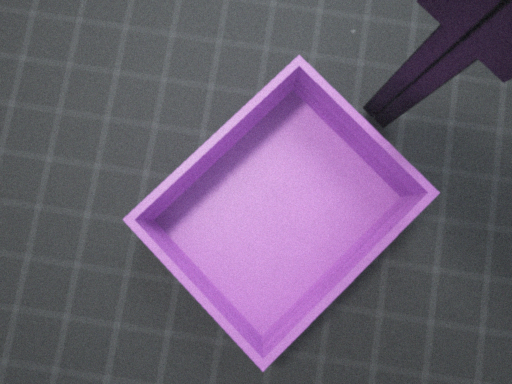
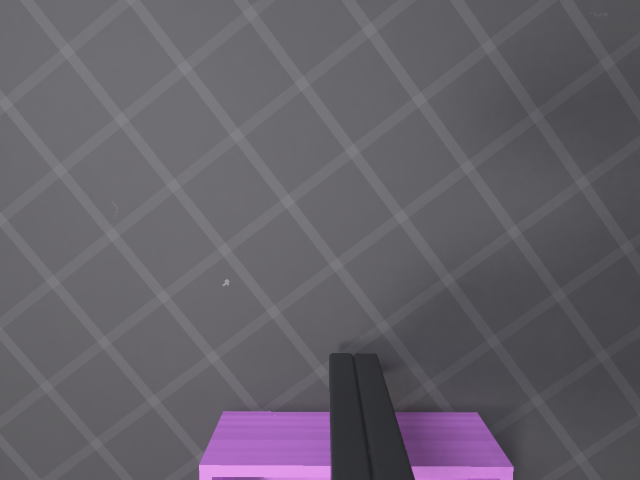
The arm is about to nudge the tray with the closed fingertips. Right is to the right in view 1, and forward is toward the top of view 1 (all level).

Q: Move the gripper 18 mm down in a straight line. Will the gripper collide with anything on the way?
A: Yes
